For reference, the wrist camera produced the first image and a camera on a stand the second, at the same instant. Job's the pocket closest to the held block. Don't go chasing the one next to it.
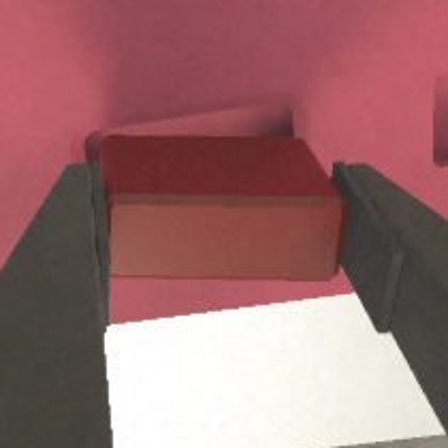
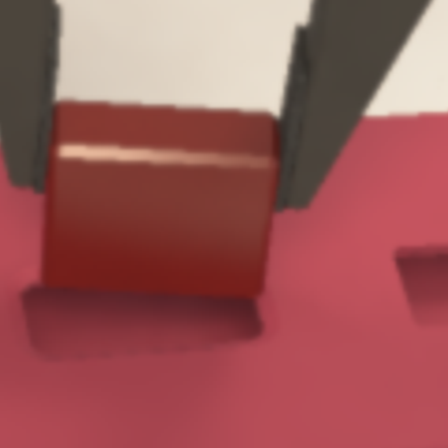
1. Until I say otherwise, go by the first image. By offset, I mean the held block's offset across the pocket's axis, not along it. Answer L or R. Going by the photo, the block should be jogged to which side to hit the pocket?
L

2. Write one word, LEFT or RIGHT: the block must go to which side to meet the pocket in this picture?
LEFT

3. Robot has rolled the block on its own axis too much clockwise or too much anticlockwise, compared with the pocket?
clockwise

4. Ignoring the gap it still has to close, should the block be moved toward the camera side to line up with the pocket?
No

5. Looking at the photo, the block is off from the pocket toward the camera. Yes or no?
Yes

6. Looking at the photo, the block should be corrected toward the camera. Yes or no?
No

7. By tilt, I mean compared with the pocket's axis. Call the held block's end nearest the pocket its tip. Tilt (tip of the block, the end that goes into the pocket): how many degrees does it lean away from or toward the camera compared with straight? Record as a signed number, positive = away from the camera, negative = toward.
5°
